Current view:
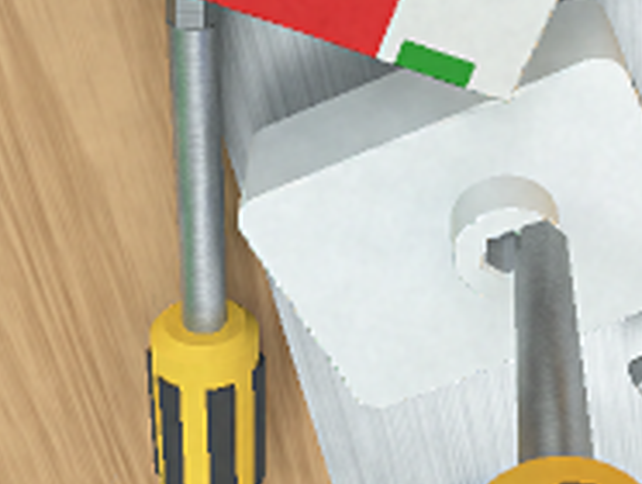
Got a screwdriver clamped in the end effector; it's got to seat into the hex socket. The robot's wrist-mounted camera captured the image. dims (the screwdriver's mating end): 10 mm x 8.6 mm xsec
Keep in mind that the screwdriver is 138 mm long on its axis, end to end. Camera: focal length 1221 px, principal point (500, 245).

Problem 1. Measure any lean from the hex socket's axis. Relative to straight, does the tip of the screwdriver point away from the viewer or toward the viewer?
away

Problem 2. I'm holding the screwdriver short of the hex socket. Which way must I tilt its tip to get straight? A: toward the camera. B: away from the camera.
A

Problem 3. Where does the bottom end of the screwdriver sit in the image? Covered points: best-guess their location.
(540, 242)

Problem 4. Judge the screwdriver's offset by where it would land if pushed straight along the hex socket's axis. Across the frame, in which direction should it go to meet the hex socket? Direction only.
left

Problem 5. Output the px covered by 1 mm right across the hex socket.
5.1

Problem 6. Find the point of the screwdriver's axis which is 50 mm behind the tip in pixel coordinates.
(550, 382)

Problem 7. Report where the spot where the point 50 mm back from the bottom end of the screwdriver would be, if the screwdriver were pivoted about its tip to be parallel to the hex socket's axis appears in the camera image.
(575, 436)

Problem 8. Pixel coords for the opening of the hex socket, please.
(509, 256)

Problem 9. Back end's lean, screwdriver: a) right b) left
b

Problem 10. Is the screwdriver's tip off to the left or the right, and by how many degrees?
The right, 3°

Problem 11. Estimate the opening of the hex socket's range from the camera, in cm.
23.8 cm

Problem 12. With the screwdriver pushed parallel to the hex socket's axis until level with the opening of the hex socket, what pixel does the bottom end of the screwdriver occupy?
(534, 209)

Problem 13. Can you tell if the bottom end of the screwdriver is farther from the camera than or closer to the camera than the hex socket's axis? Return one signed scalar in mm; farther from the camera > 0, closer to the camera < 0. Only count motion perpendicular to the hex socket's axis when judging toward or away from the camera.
-10.0

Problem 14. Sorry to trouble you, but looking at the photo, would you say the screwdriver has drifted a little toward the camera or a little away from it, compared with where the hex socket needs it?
toward

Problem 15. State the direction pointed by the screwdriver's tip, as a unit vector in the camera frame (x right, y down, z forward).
[0.00, -0.41, 0.91]

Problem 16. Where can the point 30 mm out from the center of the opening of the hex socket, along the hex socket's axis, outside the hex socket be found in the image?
(523, 357)

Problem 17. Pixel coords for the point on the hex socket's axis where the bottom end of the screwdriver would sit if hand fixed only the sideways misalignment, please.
(514, 290)

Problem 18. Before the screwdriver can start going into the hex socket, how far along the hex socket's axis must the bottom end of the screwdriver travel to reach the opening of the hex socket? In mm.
10.9 mm
